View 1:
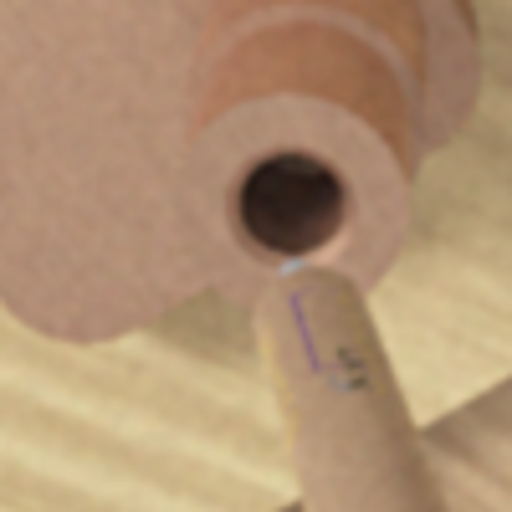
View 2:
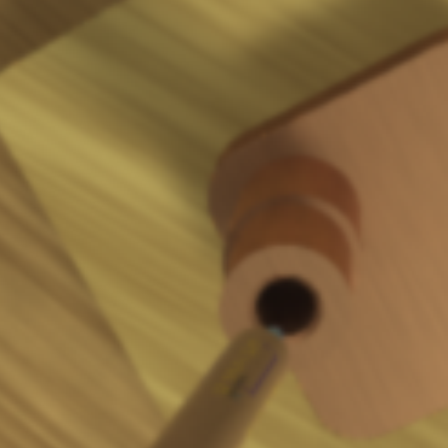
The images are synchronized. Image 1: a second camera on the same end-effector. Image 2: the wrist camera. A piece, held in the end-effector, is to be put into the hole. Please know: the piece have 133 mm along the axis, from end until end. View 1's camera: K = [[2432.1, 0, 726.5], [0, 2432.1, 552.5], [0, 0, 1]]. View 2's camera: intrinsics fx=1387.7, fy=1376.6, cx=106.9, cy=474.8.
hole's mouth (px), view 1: [291, 209]
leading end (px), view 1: [293, 263]
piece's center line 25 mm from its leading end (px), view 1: [323, 354]
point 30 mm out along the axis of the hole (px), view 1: [275, 308]
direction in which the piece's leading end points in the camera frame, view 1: [-0.27, -0.44, 0.86]
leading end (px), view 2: [277, 329]
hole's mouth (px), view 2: [285, 309]
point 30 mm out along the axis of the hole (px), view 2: [277, 365]
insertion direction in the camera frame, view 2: [0.16, -0.42, 0.89]
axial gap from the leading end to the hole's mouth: 14.6 mm
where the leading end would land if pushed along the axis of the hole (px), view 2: [281, 304]
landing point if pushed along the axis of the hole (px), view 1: [299, 217]
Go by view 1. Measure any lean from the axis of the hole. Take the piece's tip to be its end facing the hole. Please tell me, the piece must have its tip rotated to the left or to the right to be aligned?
To the right.
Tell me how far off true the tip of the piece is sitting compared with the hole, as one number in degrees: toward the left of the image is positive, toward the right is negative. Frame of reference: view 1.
9°
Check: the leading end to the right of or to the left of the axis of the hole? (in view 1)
right
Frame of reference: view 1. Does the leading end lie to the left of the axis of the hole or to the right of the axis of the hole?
right
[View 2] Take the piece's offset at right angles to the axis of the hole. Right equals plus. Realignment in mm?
0.8 mm
